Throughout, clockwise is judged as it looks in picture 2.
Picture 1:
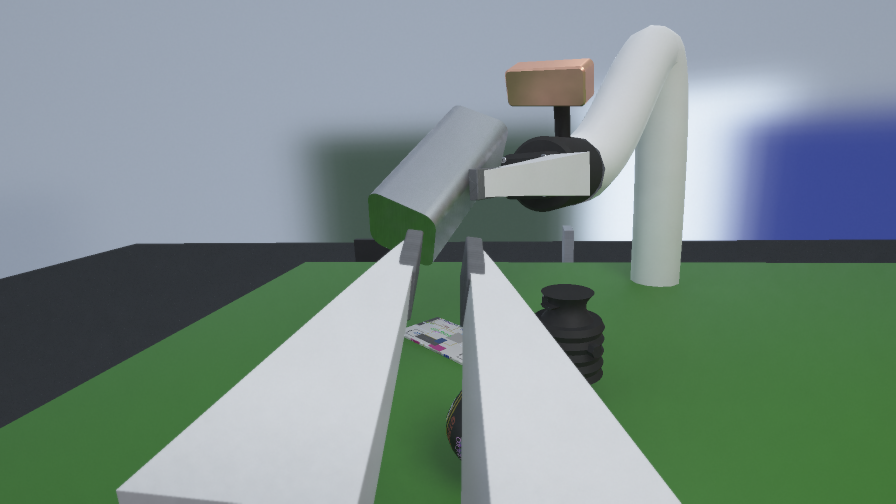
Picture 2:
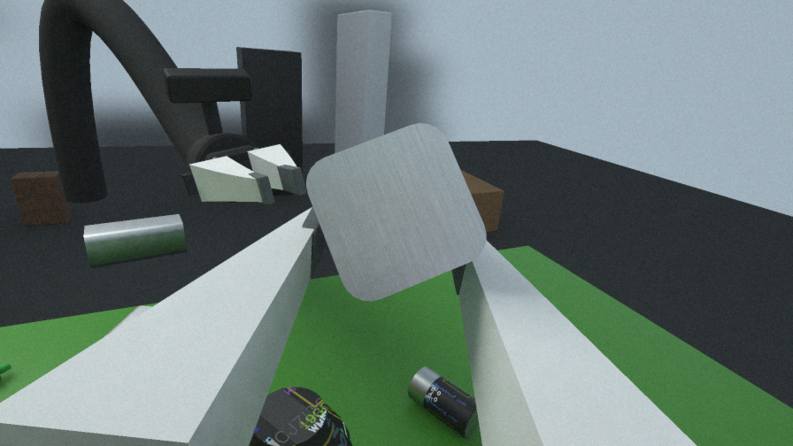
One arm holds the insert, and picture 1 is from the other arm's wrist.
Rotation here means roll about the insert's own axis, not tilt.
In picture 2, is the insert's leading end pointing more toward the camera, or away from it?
Away
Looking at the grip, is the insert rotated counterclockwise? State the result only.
Yes
